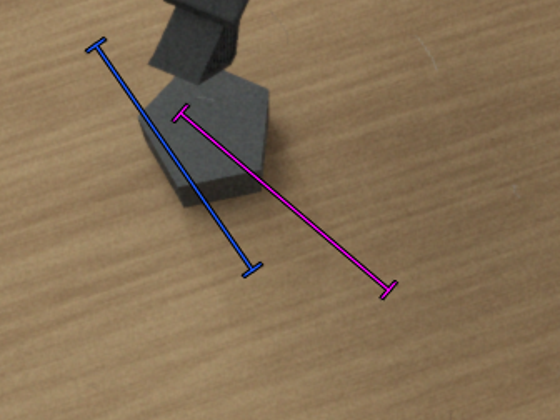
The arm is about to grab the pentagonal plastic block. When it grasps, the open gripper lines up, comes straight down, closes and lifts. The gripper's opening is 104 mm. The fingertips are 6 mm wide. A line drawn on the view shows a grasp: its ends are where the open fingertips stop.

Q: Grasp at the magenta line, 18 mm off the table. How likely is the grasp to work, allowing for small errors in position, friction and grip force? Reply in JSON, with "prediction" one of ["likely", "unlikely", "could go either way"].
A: {"prediction": "unlikely"}
